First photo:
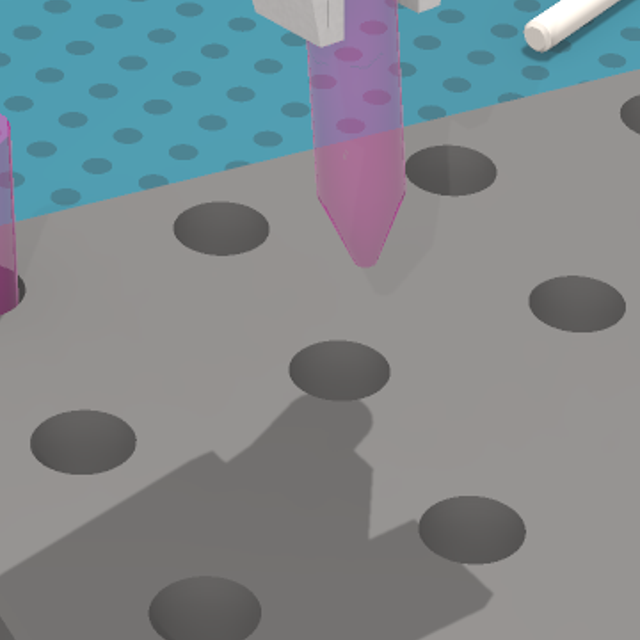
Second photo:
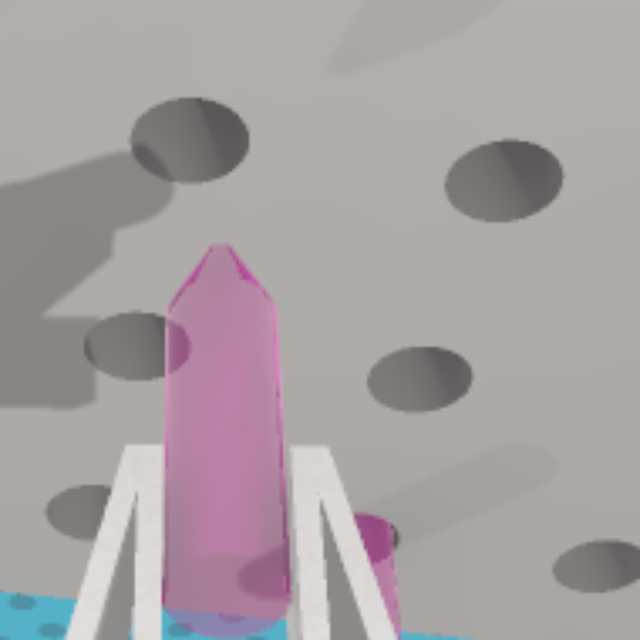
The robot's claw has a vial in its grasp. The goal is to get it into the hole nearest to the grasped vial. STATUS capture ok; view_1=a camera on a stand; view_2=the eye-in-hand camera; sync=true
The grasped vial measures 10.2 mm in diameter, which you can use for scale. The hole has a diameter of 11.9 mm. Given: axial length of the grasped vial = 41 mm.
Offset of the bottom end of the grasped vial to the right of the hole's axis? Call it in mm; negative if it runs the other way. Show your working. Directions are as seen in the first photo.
Tip at (365, 262), hole at (339, 370)
Gap along the axis ≈ 14.6 mm
Pushed straight in, it lands at (361, 364)
Its miss has a component of 22.0 px to the right
Scale that way ≈ 8.52 px/mm
Offset = 22.0 / 8.52 = 2.6 mm
Answer: +2.6

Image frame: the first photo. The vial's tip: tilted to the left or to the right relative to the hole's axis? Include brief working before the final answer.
Tip at (365, 262)
30 mm back along its center line: (351, 22)
If it were straight, that would be at (373, 35)
The difference has a component of 22.5 px to the left
At about 9.17 px/mm, that's 22.5 / 9.17 = 2.5 mm
Its tail end leans asin(2.5 / 30) = 5° that way, so its tip points to the right
Answer: right

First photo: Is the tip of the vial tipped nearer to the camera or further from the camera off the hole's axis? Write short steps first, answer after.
Tip at (365, 262)
30 mm back along its center line: (351, 22)
If it were straight, that would be at (373, 35)
The difference has a component of 13.6 px further from the camera
At about 4.7 px/mm, that's 13.6 / 4.7 = 2.9 mm
Its tail end leans asin(2.9 / 30) = 6° that way, so its tip points nearer to the camera
Answer: nearer

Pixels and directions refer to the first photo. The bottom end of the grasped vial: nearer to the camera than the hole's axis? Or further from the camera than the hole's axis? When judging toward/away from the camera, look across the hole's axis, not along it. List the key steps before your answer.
The first photo: tip at (365, 262), hole at (339, 370)
The second photo: tip at (220, 253), hole at (189, 141)
Let g be the gap along the axis, d the offset away from the first photo's camera, and s the offset to the right in the first photo
s ≈ 2.6 mm
In the first photo it looks 12.5 mm out along the axis: 0.8 g + 0.6 d = 12.5
In the second photo it looks 10.6 mm out along the axis: 0.7 g - 0.56 d + 0.45 s = 10.6
Solving: g = 14.6 mm, d = 1.4 mm
Answer: further
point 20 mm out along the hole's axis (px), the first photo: (344, 229)
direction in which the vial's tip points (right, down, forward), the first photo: [0.01, 0.83, 0.55]
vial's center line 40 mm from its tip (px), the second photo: (226, 582)
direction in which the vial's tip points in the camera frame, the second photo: [0.01, -0.63, 0.78]
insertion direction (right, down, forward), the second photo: [0.00, -0.72, 0.69]
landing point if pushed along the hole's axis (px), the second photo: (218, 145)
